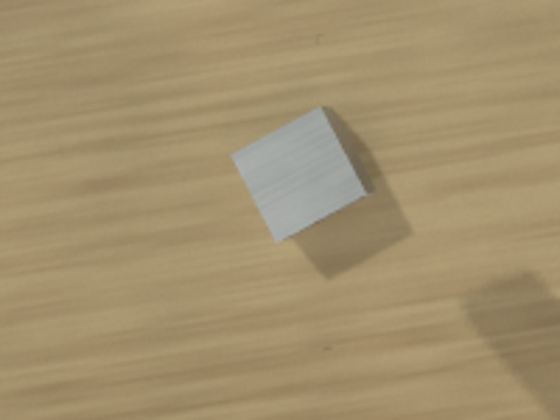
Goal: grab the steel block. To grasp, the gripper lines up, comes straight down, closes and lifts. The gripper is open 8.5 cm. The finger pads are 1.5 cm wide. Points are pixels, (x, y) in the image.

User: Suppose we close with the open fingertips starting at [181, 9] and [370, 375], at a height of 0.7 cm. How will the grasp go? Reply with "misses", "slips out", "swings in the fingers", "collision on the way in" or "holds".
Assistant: holds
